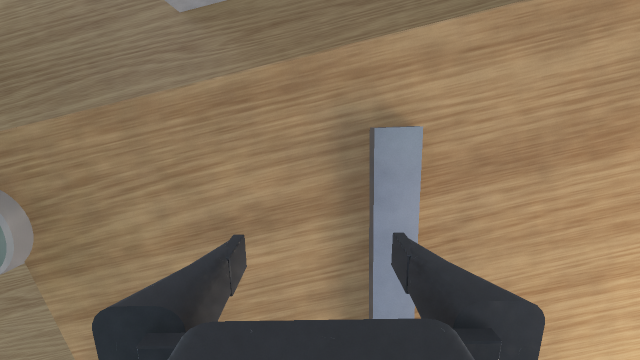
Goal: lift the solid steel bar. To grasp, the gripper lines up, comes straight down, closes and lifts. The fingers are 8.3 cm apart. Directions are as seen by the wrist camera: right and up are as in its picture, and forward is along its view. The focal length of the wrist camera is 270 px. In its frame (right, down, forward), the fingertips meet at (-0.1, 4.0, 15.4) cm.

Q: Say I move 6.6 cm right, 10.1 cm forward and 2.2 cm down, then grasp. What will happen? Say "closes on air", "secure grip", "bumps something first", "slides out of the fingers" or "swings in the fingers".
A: secure grip

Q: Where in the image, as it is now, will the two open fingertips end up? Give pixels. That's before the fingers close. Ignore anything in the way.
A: (345, 246) and (433, 245)

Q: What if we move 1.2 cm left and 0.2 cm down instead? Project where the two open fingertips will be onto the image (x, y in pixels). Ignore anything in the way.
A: (224, 254) and (370, 253)

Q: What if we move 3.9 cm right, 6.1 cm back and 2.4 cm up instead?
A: (312, 229) and (553, 226)

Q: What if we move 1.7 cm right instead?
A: (275, 251) and (421, 249)

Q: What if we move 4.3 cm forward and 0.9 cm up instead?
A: (262, 223) and (375, 222)

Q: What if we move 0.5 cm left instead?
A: (237, 251) and (383, 249)

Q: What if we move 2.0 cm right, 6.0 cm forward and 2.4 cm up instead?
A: (292, 200) and (396, 199)

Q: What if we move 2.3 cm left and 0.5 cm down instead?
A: (205, 260) and (351, 258)

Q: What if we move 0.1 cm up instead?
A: (245, 249) and (391, 247)
